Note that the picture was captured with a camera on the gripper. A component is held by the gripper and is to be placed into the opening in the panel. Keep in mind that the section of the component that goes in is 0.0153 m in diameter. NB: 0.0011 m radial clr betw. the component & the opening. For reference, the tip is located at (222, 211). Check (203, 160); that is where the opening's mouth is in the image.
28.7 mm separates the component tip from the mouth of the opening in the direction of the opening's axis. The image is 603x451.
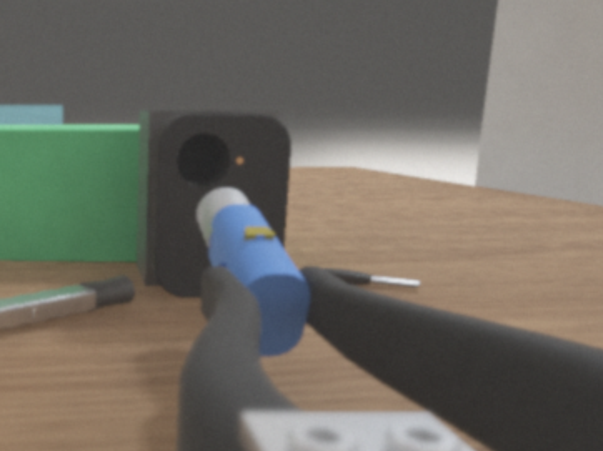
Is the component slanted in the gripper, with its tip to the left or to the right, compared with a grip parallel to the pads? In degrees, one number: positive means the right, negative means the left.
0
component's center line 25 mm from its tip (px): (241, 250)

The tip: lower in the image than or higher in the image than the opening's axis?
lower
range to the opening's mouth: 23.7 cm

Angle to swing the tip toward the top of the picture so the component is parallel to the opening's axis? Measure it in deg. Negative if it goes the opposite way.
-16

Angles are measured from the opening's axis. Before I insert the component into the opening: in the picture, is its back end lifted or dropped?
Dropped
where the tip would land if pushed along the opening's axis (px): (204, 199)
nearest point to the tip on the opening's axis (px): (221, 167)
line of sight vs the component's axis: 27°
